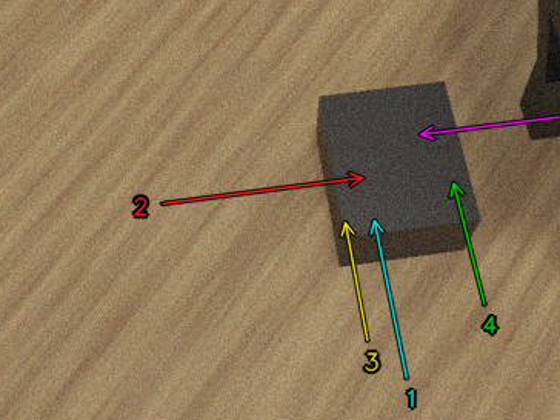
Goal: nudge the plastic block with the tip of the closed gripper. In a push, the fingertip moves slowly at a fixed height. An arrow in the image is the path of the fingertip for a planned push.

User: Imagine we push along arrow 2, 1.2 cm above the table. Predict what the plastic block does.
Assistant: It slides along with almost no turn.

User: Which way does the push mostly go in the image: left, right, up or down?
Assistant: right

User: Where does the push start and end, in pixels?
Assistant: From (162, 203) to (362, 177)
